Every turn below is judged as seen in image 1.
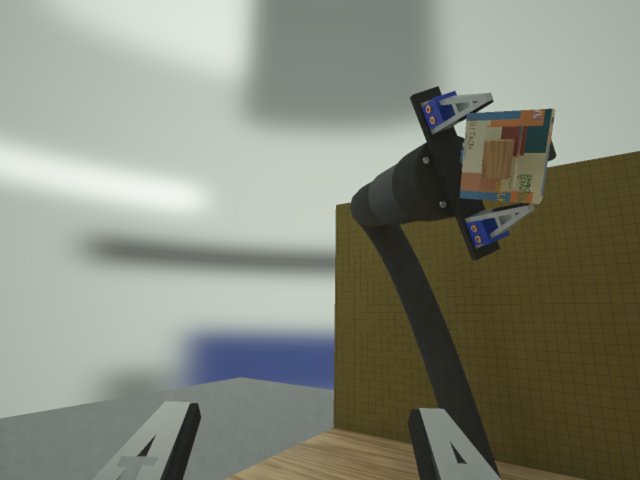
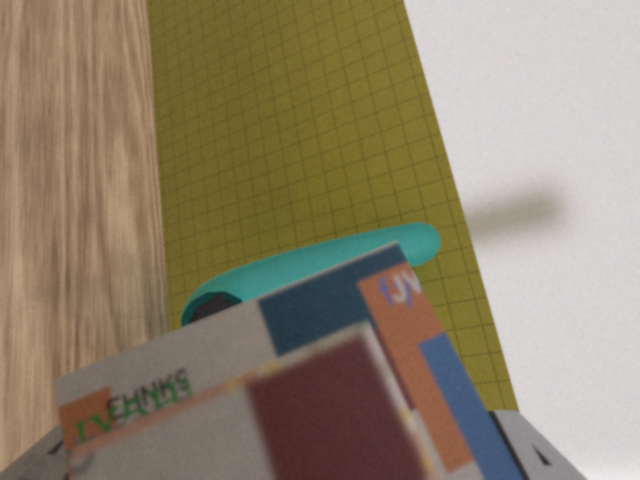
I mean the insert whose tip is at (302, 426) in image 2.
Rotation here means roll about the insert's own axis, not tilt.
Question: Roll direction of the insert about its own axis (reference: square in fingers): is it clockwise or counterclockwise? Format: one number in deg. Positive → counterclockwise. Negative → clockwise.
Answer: -24
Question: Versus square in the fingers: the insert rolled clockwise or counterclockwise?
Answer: Clockwise
